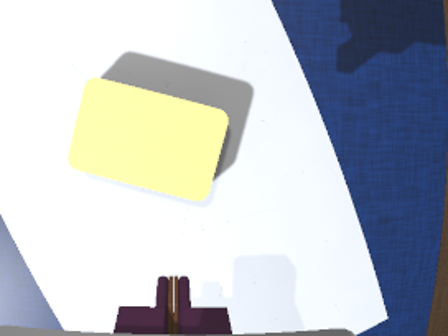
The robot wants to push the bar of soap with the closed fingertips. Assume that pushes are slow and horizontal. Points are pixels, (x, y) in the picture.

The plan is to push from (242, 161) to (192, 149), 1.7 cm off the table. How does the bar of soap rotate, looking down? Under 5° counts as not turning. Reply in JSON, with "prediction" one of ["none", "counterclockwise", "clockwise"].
{"prediction": "none"}
